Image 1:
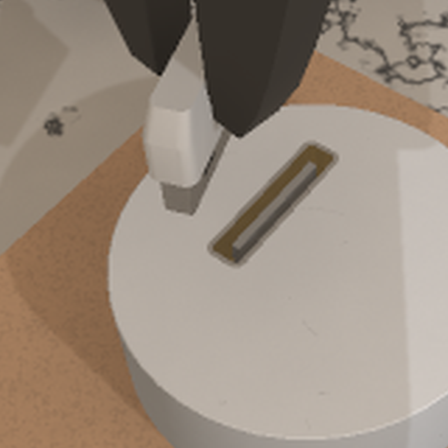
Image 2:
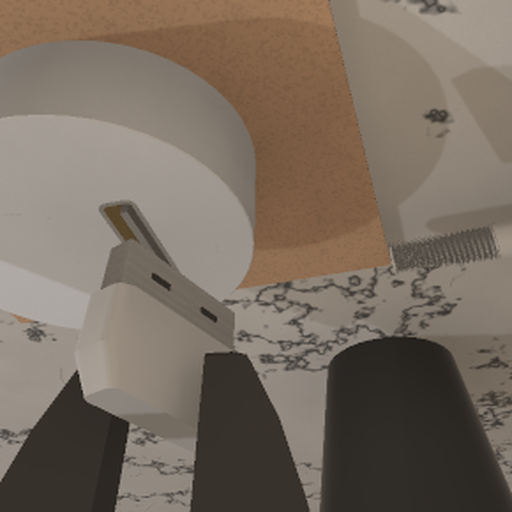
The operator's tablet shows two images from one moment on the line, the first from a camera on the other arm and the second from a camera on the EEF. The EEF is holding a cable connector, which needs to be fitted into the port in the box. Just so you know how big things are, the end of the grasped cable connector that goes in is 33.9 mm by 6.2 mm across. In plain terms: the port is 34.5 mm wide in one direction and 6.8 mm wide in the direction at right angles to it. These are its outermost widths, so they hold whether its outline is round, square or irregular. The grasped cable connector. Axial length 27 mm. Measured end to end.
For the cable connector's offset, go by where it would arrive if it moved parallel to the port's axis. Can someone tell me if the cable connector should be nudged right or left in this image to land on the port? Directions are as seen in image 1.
It should be nudged right.

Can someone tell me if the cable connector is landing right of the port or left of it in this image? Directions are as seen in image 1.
It's landing left of it.

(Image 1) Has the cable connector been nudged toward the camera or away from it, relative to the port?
Away from it

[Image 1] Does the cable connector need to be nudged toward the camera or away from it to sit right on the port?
Toward it

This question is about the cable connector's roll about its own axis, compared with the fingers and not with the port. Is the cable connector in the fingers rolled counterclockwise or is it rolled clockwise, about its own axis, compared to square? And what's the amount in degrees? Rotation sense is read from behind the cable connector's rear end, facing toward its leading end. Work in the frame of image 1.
28.3 degrees counterclockwise

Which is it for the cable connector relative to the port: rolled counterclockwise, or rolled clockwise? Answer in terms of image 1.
counterclockwise

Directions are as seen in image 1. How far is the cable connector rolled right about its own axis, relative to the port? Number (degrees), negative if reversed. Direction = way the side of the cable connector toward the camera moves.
19.3
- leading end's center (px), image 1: [209, 148]
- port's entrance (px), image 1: [275, 201]
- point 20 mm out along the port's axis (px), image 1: [271, 139]
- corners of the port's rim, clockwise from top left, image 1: [310, 143], [335, 157], [236, 264], [210, 248]
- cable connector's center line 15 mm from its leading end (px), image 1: [202, 97]
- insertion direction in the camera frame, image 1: [0.00, 0.63, 0.77]
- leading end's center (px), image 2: [177, 282]
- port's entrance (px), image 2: [146, 250]
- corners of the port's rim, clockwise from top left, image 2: [101, 207], [129, 202], [185, 286], [160, 290]
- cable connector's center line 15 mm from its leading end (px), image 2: [167, 353]
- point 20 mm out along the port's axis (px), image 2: [130, 329]
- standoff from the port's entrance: 14.1 mm
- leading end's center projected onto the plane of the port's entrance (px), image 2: [184, 228]
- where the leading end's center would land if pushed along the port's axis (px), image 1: [214, 192]
